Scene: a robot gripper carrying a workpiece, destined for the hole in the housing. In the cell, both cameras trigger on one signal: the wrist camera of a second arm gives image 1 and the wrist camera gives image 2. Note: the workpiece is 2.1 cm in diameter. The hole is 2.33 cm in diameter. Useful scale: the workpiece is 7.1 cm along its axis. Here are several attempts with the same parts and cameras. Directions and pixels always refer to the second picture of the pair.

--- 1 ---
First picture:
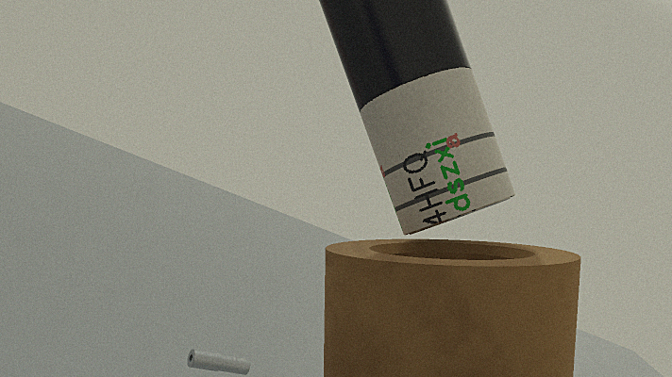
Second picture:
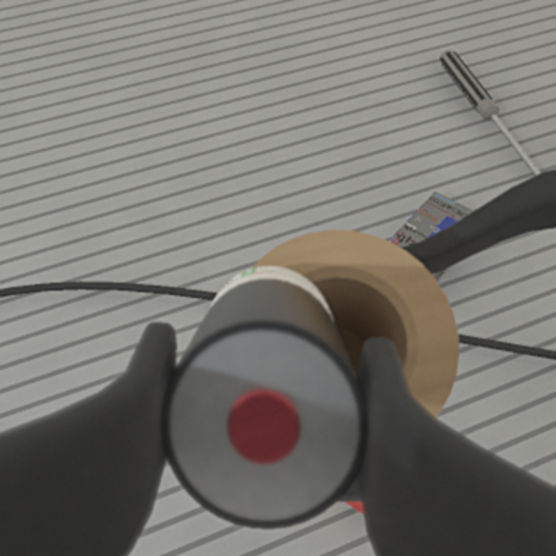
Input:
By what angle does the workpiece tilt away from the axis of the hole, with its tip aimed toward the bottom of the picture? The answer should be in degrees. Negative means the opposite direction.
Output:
-22

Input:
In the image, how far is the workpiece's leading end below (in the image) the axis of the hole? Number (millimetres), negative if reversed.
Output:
-1.0

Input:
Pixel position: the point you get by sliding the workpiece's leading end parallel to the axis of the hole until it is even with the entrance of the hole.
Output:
[268, 334]

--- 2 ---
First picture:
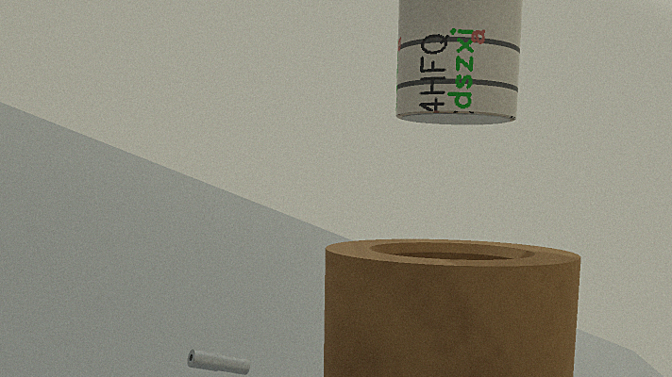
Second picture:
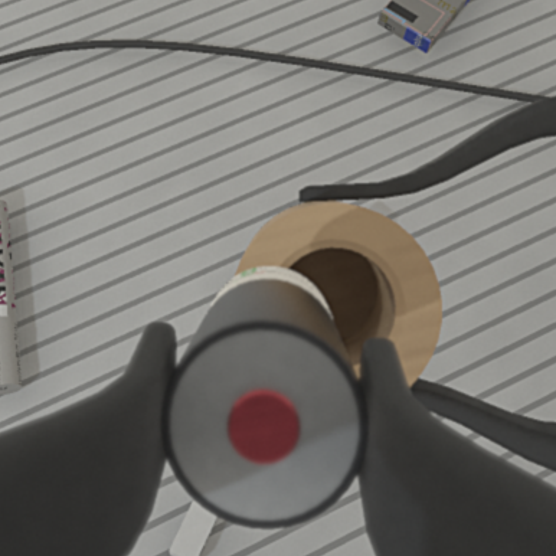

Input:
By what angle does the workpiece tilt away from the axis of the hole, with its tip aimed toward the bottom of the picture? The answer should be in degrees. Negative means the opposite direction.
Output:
0

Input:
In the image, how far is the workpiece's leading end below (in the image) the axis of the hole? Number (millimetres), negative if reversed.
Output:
0.7

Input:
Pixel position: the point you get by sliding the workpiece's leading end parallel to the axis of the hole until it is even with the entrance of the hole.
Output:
[270, 312]

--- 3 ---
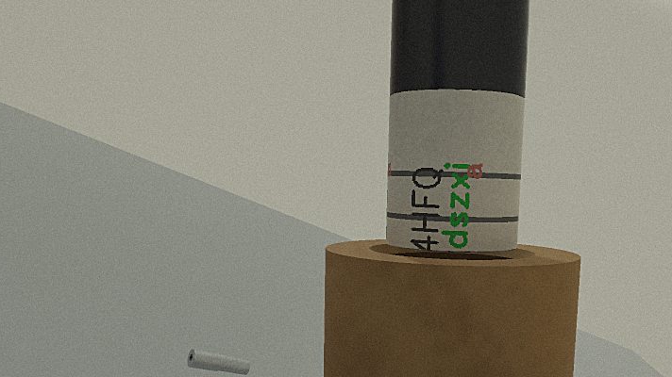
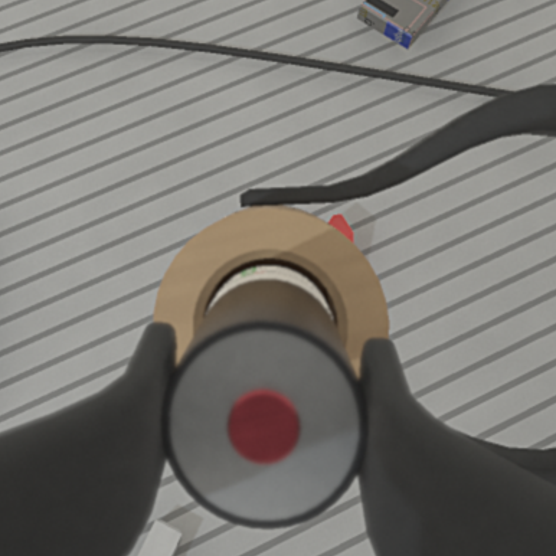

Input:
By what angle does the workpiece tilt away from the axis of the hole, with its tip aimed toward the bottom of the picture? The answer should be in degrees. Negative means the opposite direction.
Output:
0

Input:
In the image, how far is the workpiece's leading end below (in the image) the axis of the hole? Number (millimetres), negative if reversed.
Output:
0.1

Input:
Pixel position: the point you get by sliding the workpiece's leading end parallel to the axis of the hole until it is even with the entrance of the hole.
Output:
[269, 327]

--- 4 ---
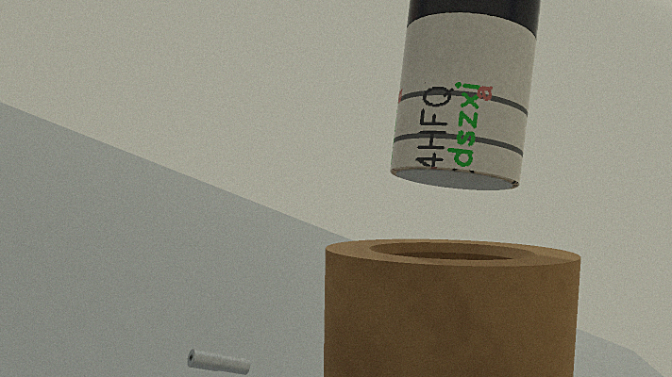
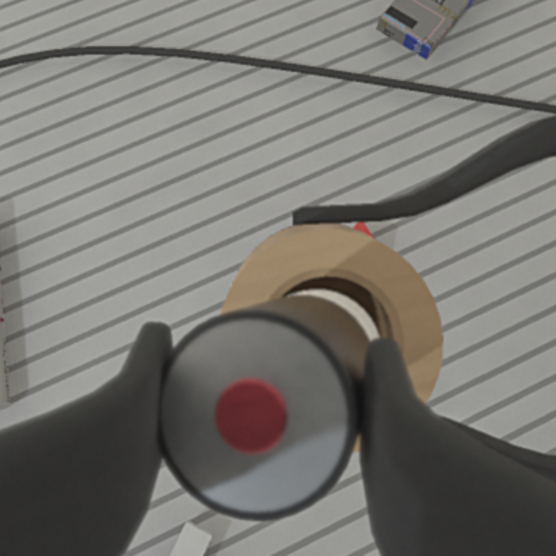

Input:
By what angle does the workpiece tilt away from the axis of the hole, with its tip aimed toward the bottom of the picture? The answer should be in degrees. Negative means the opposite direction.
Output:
4

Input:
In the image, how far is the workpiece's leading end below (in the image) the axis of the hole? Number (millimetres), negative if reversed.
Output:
0.1

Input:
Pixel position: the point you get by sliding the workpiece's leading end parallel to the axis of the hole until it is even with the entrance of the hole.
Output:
[316, 342]

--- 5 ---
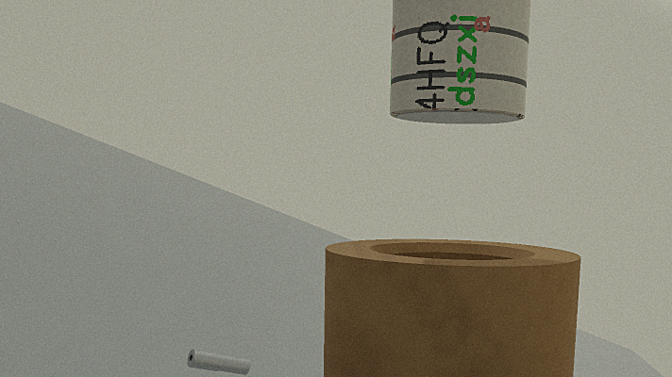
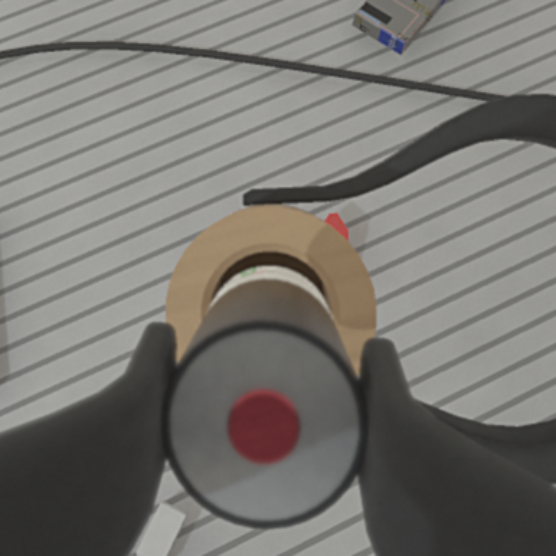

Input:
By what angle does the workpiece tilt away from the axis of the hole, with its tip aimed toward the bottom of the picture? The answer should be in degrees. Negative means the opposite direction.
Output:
0

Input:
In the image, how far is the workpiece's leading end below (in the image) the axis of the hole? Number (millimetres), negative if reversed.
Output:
0.0

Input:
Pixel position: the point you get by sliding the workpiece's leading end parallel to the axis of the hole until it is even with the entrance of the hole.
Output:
[270, 312]
